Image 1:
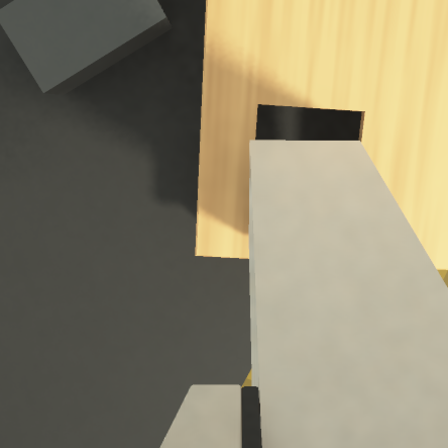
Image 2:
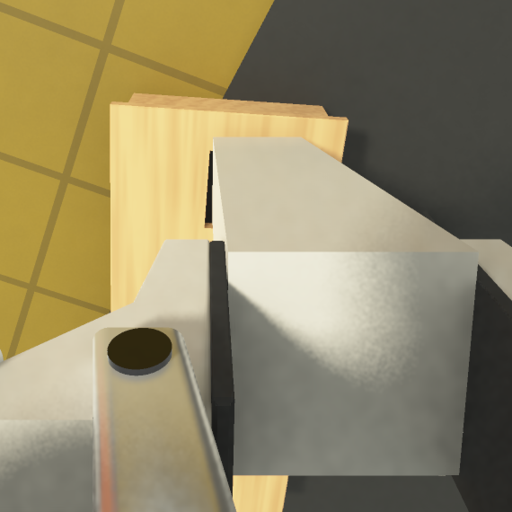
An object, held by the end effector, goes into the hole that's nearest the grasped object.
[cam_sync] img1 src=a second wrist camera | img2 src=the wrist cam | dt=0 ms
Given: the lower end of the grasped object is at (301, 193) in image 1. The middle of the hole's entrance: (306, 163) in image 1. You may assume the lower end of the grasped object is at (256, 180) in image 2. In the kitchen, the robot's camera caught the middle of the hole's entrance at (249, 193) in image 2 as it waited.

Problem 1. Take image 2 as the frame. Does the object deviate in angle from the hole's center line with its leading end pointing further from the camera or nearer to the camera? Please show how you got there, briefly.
Leading end at (256, 180)
50 mm back along its center line: (281, 231)
If it were straight, that would be at (271, 284)
The difference has a component of 48.2 px nearer to the camera
At about 4.53 px/mm, that's 48.2 / 4.53 = 10.6 mm
Its tail end leans asin(10.6 / 50) = 12° that way, so its leading end points further from the camera
=> Further

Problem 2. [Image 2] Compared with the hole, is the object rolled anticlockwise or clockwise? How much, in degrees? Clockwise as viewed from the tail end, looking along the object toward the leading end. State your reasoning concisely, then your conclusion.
Across its leading end, its midline runs from (212, 180) to (299, 180)
Matched to the hole, that would run from (212, 177) to (299, 183)
So it's rolled about 4° anticlockwise
=> 4° anticlockwise

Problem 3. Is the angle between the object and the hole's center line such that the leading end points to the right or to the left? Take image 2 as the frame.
Left

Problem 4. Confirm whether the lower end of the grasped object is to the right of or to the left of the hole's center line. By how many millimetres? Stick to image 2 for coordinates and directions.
2.4 mm right

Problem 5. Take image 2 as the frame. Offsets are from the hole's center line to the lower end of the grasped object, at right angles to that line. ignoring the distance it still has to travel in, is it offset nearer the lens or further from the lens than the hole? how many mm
nearer the lens, 6.0 mm
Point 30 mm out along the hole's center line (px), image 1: (327, 176)
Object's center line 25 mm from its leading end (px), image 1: (312, 237)
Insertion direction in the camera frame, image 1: [-0.03, -0.30, 0.95]
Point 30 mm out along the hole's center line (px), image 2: (255, 246)
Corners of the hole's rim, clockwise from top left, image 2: (209, 150), (297, 156), (286, 233), (204, 227)
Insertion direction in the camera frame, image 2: [0.03, -0.38, 0.92]
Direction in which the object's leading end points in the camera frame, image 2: [0.00, -0.17, 0.99]
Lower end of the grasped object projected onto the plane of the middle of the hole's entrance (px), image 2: (255, 173)
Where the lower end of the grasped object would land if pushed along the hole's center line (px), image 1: (299, 190)

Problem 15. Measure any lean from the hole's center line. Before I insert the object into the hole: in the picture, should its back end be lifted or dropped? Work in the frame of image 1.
Lifted

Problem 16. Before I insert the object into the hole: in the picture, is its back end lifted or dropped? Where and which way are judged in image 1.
Dropped
